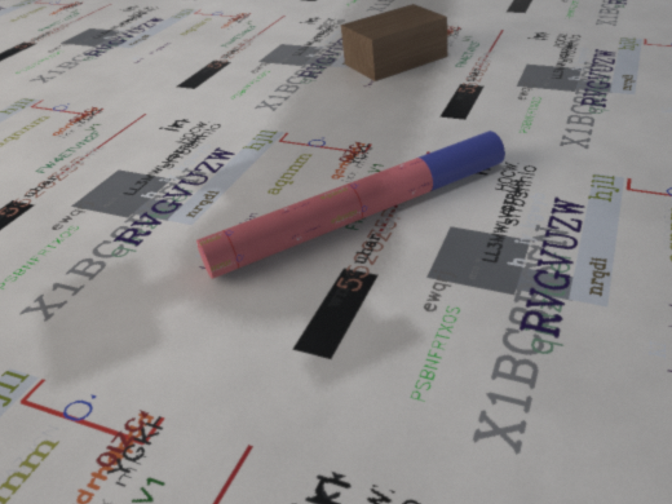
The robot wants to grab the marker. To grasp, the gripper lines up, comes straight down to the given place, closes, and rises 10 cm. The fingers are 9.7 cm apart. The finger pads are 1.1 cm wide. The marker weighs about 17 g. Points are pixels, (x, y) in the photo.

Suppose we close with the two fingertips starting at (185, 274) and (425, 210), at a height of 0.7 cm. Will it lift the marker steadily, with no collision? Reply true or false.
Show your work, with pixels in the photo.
Way in: clear.
The fingers overlap it by 0.9 cm from their tips.
They meet a corner or a slope.
That's too steep for friction to hold.
Answer: false
